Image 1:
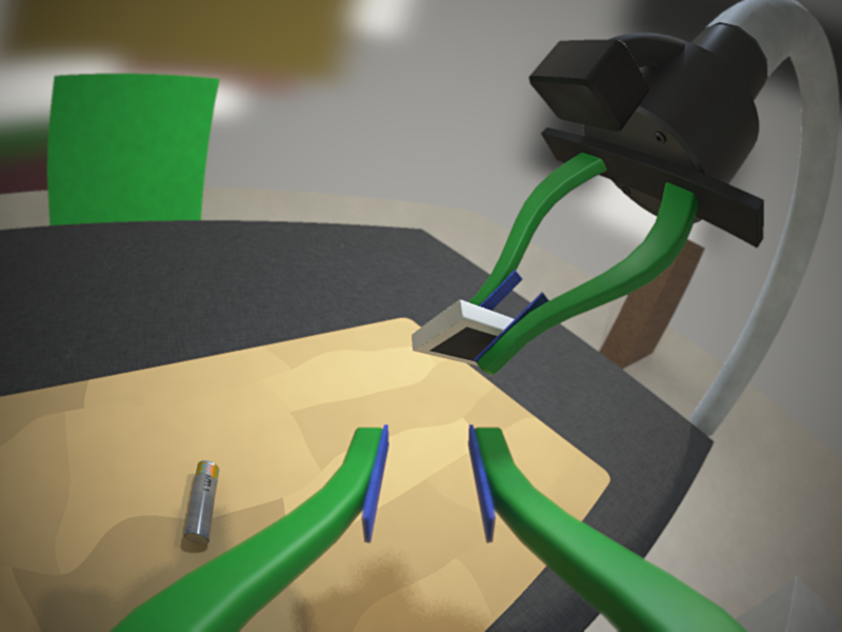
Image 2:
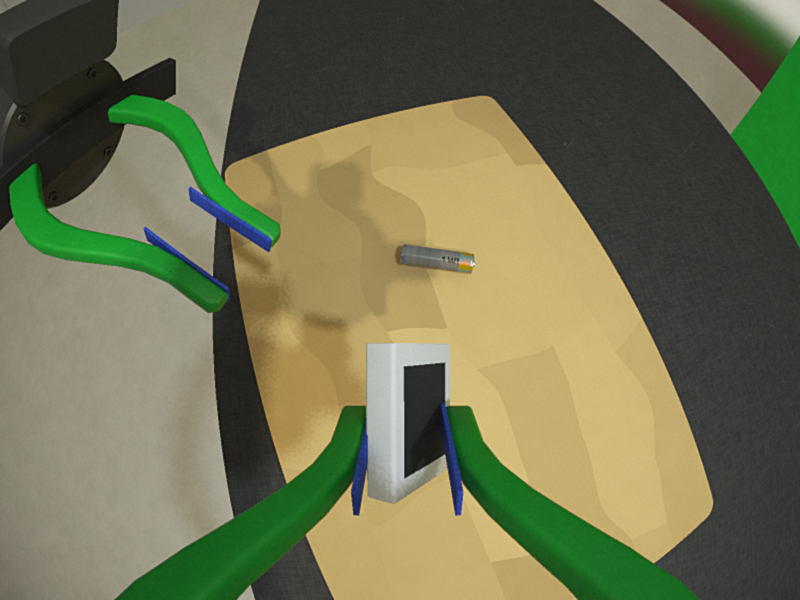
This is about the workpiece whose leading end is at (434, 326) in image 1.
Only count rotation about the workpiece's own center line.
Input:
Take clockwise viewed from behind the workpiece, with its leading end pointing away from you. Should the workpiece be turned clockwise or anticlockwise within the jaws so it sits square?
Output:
Clockwise
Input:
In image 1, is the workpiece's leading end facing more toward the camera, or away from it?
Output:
Toward
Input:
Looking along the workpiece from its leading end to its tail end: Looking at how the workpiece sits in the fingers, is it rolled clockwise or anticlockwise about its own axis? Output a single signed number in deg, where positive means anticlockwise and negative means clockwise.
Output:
-30
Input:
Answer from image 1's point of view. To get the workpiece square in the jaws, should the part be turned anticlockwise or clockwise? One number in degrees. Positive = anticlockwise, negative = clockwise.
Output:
30
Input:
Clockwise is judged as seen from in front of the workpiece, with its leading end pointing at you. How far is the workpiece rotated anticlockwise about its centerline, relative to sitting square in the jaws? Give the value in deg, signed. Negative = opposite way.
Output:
-30
